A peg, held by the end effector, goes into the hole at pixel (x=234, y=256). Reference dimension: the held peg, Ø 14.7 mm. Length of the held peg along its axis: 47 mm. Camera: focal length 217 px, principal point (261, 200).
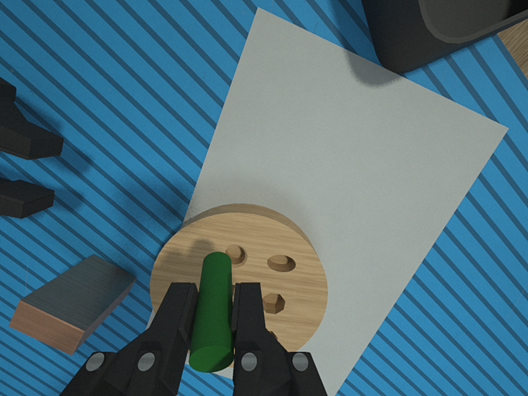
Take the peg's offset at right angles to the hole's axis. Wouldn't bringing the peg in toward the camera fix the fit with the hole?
No
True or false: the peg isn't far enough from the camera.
True
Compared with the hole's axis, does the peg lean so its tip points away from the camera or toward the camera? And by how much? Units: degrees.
Toward, 8.7 degrees
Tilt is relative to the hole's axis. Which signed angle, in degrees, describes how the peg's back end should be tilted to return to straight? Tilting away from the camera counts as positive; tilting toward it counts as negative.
-8.7°
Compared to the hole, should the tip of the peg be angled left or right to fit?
Right.
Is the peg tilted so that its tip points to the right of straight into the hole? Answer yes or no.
no
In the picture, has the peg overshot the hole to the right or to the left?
It has overshot to the left.
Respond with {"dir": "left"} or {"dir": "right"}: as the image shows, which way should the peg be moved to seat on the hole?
{"dir": "right"}
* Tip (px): (217, 263)
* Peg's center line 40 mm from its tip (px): (212, 339)
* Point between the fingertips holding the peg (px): (218, 295)
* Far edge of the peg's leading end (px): (213, 273)
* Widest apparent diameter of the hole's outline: 21 px
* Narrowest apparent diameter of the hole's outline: 19 px
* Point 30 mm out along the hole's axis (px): (228, 280)
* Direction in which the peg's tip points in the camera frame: [-0.14, -0.43, 0.89]
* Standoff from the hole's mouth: 42.4 mm
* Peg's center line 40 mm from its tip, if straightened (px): (193, 323)
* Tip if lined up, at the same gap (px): (224, 294)
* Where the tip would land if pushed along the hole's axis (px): (229, 232)
